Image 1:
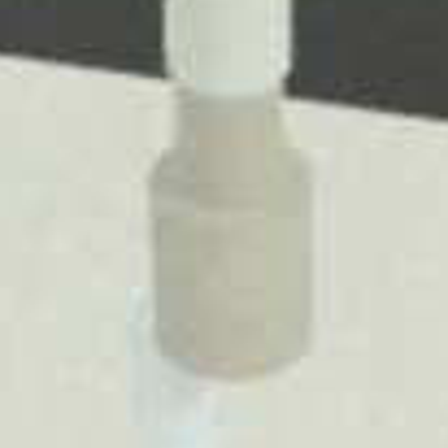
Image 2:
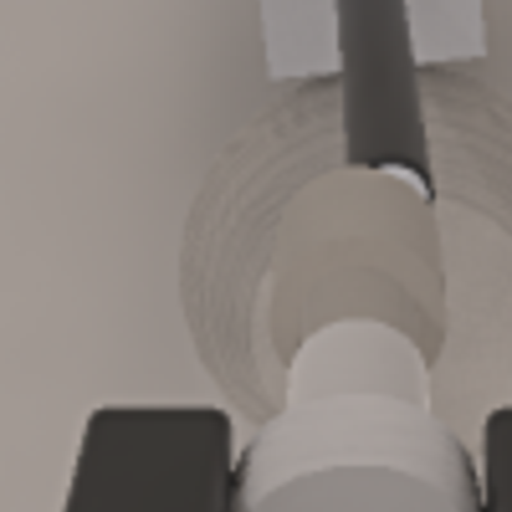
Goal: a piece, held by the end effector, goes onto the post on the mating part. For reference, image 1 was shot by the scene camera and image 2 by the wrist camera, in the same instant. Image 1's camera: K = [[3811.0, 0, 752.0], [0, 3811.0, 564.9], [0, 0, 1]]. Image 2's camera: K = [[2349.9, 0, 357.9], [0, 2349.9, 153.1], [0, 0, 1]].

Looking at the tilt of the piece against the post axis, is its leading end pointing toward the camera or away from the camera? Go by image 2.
away
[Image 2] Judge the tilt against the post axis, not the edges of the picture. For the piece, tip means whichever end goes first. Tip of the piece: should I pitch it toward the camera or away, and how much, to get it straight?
Toward, 3°
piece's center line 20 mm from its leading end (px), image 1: (230, 181)
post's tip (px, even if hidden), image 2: (404, 319)
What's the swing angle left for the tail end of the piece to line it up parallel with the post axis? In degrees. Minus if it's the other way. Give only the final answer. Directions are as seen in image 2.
-1
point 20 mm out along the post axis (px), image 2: (414, 409)
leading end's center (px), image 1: (234, 332)
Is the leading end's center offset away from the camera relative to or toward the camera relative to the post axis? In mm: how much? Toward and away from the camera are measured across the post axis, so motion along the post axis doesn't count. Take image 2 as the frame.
toward, 9.1 mm
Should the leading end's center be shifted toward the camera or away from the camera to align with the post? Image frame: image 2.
away
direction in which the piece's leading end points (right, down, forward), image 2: [0.00, -0.31, 0.95]
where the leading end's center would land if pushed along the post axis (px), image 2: (358, 241)
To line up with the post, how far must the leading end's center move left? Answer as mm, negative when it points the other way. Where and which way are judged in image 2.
-4.0
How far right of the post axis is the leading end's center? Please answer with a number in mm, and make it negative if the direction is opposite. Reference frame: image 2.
-4.0
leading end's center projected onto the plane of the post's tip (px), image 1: (234, 337)
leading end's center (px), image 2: (358, 244)
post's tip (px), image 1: (163, 304)
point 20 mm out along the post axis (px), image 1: (148, 149)
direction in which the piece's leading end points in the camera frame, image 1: [-0.07, 0.74, 0.67]
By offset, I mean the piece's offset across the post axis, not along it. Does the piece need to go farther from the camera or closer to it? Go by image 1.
Farther from the camera, by 6.9 mm.
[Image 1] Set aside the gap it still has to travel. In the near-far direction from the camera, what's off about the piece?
It's too near the camera.
